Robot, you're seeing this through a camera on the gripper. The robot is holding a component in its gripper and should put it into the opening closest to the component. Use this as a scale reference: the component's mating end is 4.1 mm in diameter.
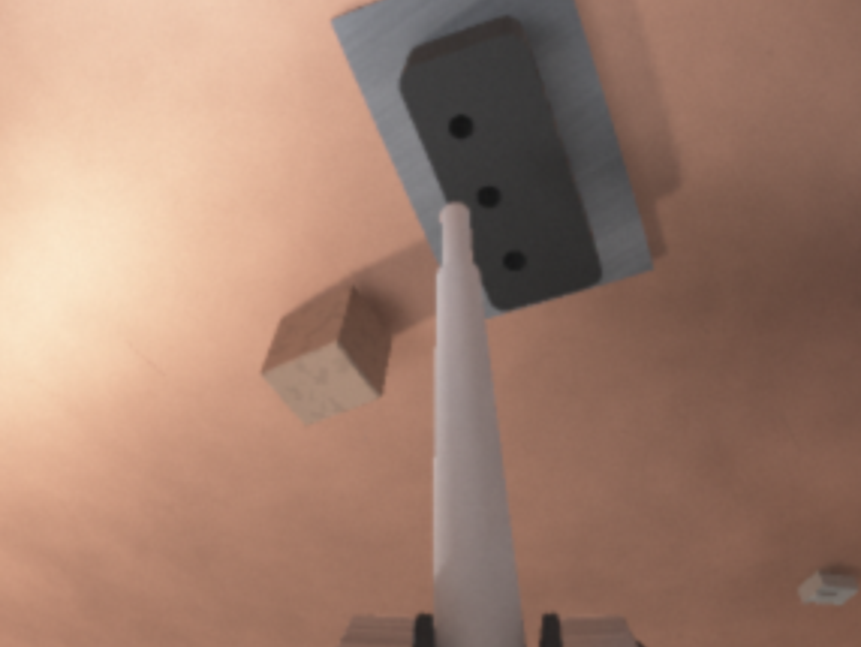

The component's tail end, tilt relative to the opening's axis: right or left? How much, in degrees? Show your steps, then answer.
Tip at (455,213)
50 mm back along its center line: (471,521)
If it were straight, that would be at (435,465)
The difference has a component of 42.3 px right
At about 10.18 px/mm, that's 42.3 / 10.18 = 4.2 mm
Its tail end leans asin(4.2 / 50) = 5° that way, so its tip points left
Final answer: 5° right

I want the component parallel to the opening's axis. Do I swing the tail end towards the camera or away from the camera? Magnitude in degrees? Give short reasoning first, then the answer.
If it were straight, the component would be seen about 28° from end-on
It's seen about 39° from end-on
Its tail end leans 39 - 28 = 11° away from the camera, so its tip points towards the camera
Final answer: 11° towards

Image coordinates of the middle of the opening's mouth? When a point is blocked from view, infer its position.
(461,127)

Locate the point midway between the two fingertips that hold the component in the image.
(487,636)

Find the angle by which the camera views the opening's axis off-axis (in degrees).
21

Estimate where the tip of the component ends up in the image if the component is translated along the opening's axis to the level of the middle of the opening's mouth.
(461,141)
